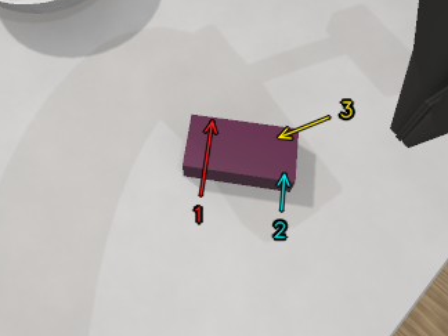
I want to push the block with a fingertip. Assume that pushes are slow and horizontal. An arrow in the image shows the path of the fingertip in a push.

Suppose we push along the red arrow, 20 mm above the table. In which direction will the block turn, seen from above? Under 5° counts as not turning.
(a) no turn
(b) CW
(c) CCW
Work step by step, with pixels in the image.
The push goes from (200, 195) to (212, 121).
In the image, it goes mostly up.
The center of mass is at (240, 152).
The push's line passes left of the center of mass.
Pushing up, left of the center of mass, turns it clockwise.
Answer: b
